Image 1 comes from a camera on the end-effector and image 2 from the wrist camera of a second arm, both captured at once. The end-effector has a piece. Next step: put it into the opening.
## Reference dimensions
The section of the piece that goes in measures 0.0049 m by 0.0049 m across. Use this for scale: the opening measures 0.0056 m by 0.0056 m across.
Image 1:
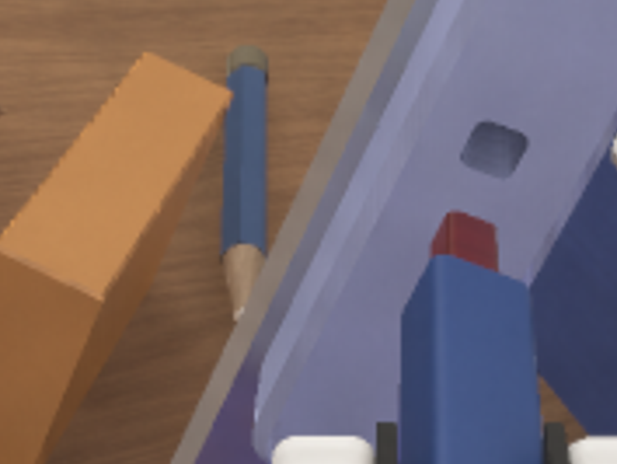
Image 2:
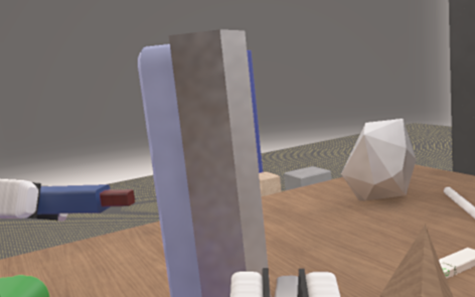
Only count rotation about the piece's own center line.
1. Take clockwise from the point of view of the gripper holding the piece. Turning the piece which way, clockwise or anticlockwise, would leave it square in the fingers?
Anticlockwise
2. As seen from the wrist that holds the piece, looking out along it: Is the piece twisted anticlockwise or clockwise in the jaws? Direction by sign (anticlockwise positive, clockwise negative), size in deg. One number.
-22
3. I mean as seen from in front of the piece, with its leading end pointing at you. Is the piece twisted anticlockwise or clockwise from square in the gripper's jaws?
Anticlockwise
